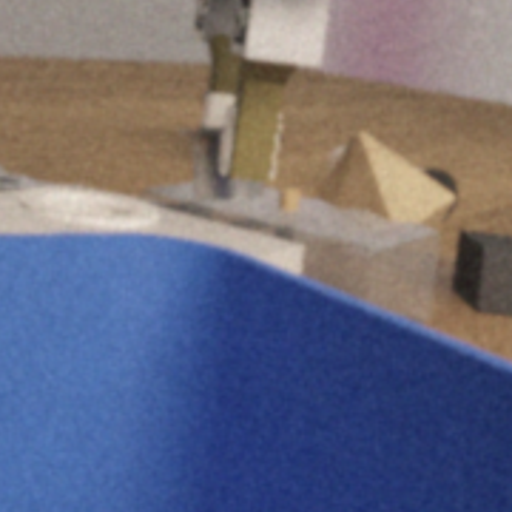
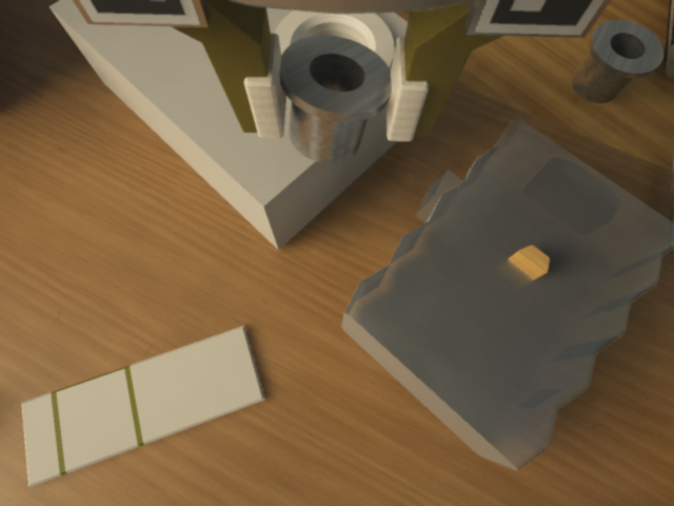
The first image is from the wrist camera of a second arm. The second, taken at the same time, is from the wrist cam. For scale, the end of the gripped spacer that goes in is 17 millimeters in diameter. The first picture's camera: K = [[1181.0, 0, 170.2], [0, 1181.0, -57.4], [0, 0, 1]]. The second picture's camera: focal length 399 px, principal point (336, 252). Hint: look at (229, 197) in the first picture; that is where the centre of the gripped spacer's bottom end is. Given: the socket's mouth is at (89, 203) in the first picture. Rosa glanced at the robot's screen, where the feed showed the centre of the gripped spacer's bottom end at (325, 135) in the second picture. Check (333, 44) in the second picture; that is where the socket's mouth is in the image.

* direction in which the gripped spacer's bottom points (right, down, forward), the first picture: [0.04, 0.99, -0.16]
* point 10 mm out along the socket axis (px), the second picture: (333, 11)
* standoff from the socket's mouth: 5 mm
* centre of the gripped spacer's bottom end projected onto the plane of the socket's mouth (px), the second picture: (325, 147)
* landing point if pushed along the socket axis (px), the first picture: (226, 218)
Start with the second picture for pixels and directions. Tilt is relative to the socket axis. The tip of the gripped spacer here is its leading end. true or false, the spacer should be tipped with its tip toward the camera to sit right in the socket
false
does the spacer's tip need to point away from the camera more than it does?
yes
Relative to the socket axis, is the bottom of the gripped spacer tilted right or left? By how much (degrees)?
9° left
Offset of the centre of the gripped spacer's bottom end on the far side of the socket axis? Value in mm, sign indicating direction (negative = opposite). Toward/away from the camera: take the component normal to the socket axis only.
-33
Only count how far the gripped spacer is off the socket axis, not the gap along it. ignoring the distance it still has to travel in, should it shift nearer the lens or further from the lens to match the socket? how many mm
further from the lens, 33 mm
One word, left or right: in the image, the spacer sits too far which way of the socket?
left
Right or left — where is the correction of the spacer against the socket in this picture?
Right
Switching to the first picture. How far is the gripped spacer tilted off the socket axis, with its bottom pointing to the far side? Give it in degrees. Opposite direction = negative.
-7
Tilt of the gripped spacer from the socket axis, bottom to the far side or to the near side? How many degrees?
7° to the near side
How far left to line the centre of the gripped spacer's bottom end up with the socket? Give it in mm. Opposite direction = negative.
33
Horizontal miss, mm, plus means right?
33 mm
